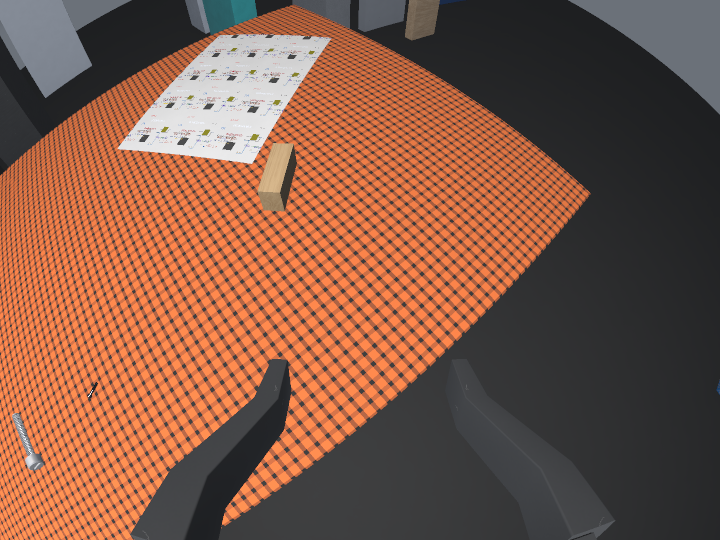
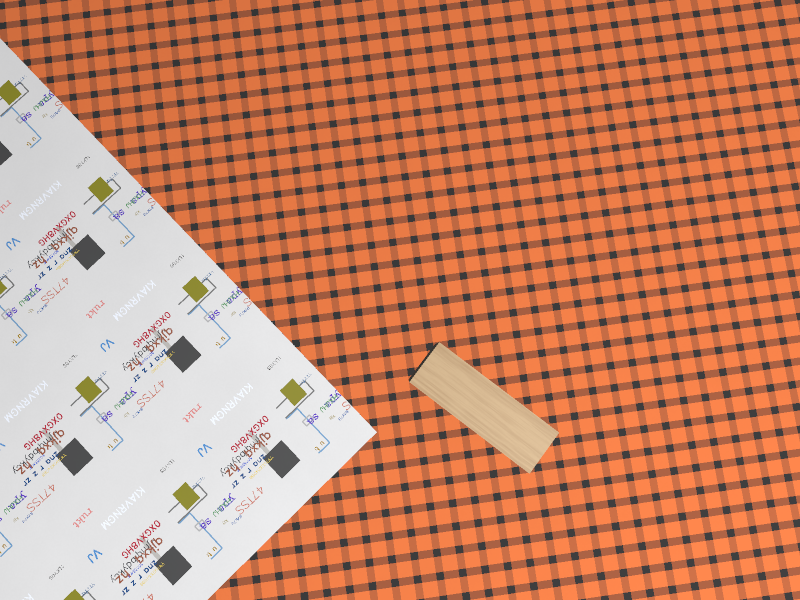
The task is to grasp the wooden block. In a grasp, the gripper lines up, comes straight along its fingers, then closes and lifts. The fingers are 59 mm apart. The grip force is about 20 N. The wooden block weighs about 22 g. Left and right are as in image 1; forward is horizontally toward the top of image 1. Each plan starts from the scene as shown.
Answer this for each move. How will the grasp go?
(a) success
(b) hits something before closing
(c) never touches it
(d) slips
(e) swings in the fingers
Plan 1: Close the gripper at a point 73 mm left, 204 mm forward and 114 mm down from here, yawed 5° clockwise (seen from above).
a
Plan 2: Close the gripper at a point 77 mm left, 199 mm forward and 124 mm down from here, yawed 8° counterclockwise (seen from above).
a
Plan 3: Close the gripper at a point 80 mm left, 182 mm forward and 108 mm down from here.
a
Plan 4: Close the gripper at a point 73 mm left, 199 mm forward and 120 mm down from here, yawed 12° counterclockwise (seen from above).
a
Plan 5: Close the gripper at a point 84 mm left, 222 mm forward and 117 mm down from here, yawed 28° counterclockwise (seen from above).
a
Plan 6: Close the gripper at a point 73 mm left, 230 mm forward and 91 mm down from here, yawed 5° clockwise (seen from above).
c
